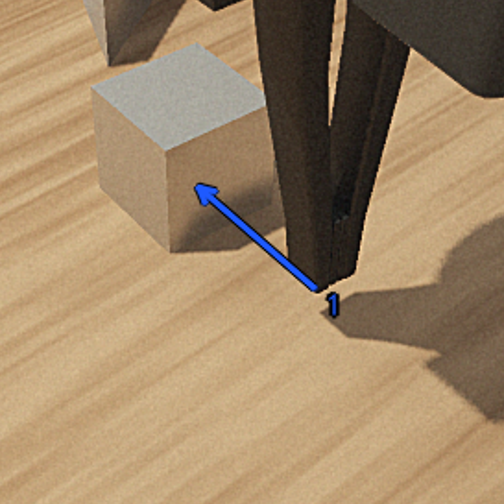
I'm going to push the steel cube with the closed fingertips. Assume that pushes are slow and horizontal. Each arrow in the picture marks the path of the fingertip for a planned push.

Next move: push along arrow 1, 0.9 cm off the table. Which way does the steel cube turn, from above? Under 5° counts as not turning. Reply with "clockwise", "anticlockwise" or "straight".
straight
